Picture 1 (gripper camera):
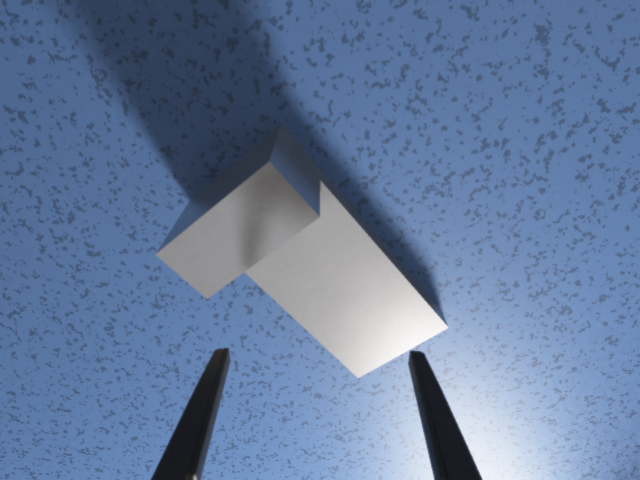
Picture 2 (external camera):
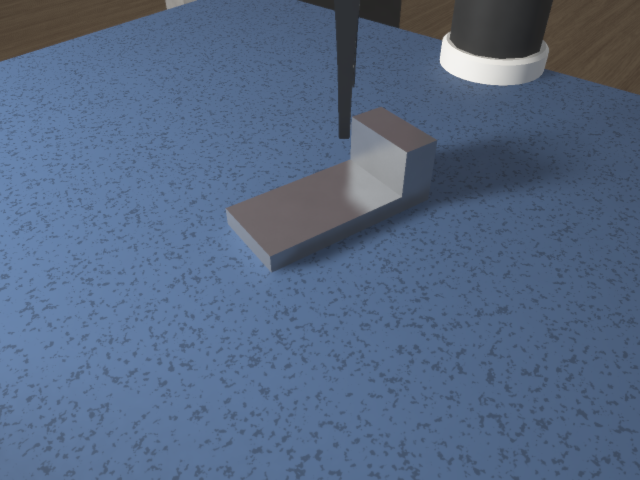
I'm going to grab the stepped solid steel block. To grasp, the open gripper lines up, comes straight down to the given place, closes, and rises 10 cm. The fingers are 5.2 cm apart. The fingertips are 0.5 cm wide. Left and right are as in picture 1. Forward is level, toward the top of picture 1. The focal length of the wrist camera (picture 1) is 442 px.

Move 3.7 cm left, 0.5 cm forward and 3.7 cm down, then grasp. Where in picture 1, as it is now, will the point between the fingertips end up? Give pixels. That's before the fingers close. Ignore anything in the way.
[215, 271]

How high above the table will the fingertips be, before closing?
2.8 cm

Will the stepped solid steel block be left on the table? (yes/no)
yes

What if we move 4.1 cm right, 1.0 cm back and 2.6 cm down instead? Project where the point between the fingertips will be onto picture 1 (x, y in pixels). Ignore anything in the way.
[435, 324]

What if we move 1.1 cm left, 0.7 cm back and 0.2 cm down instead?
[281, 365]

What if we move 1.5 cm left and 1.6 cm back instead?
[269, 393]

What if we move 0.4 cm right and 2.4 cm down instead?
[331, 304]

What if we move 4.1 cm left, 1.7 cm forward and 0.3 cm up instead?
[163, 315]

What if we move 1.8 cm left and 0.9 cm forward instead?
[255, 330]

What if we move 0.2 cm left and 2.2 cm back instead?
[314, 407]
